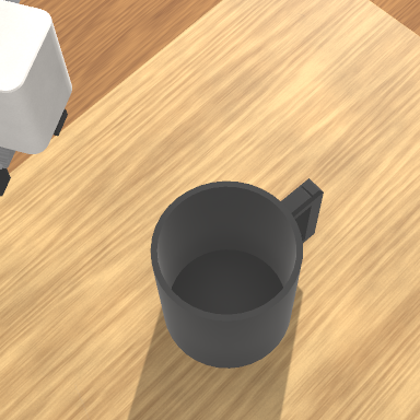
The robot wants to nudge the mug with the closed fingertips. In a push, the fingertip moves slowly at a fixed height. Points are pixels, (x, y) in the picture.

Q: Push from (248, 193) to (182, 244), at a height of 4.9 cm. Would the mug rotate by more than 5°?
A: Yes.
